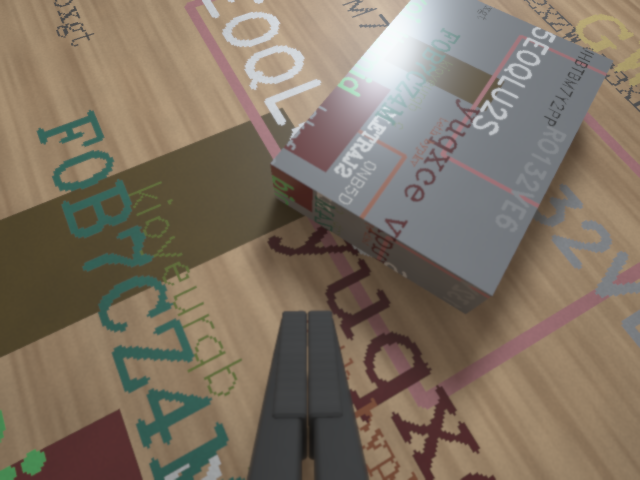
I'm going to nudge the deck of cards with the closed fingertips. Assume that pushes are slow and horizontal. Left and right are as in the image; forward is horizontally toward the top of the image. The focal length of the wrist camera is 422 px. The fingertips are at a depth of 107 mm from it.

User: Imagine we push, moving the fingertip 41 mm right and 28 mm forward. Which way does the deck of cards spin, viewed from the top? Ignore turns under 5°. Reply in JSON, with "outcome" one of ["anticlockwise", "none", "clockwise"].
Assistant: {"outcome": "anticlockwise"}

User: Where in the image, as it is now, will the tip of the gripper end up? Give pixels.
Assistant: (452, 231)

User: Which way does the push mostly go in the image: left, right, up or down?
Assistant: right

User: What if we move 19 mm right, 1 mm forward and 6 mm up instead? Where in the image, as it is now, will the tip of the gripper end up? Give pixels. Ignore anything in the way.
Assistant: (387, 320)
